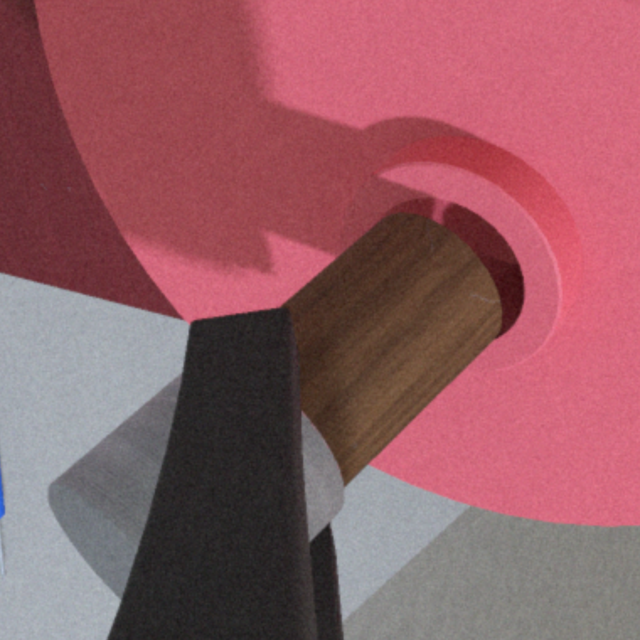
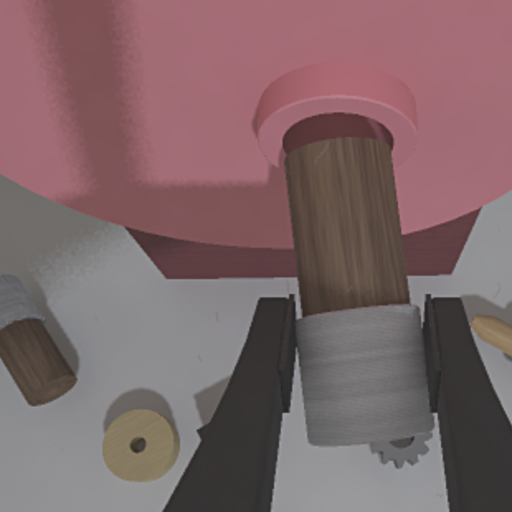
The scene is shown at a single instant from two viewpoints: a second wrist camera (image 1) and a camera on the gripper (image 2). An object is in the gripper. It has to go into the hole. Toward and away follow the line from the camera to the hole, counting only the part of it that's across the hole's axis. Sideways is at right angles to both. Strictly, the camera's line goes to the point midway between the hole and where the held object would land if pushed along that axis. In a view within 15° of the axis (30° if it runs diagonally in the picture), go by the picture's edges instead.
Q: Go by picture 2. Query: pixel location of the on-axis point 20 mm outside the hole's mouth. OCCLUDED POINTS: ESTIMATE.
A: [339, 223]
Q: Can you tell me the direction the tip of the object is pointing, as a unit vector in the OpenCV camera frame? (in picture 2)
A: [-0.12, -0.99, 0.08]
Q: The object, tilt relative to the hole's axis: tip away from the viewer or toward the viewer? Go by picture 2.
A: Toward
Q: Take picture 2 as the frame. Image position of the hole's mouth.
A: [338, 145]
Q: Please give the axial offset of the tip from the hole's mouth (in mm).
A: 3.0 mm
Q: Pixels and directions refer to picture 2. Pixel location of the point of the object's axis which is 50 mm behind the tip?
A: [363, 370]
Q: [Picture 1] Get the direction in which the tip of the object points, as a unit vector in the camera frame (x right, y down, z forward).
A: [0.68, -0.63, 0.38]
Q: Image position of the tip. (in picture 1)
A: [433, 283]
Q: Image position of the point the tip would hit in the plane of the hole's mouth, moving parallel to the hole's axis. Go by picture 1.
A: [442, 273]
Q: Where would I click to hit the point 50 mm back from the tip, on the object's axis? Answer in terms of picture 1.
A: [202, 497]
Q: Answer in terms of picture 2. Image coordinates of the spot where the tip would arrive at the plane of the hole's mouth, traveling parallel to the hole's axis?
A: [337, 145]
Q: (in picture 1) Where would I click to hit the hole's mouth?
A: [444, 274]
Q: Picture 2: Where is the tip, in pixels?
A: [337, 157]
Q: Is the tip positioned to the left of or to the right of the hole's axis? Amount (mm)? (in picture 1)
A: Left, 0.4 mm
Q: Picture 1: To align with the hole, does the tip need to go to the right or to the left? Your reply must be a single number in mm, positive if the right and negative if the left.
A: 0.4
